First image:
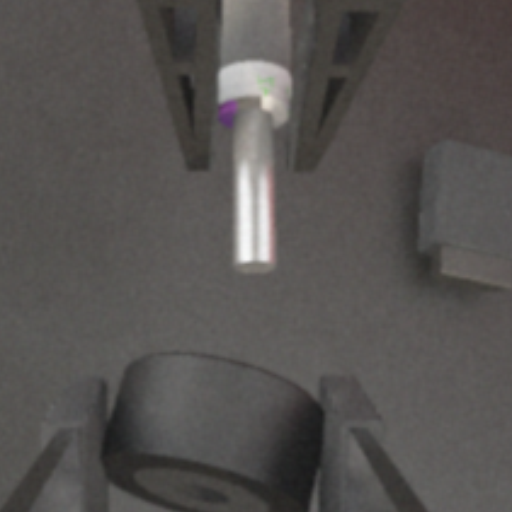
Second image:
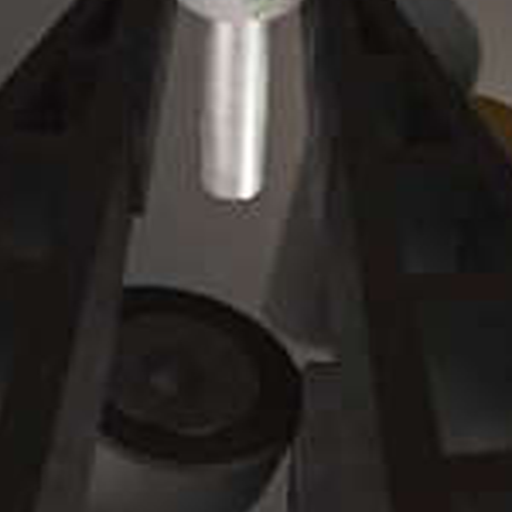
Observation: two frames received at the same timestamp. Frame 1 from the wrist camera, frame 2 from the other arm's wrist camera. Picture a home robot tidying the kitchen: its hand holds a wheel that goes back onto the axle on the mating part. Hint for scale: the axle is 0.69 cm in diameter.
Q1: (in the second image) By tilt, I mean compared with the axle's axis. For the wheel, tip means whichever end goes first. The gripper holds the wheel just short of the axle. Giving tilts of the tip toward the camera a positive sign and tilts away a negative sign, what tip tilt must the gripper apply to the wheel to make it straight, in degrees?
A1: +8°
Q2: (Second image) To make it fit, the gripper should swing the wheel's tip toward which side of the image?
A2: Left
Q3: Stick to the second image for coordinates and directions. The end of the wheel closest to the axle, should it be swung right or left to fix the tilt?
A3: It should be swung left.
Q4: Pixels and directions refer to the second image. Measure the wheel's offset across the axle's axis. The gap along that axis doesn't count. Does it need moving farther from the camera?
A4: Yes.
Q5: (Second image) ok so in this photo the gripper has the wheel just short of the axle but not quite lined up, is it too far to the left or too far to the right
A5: too far to the left
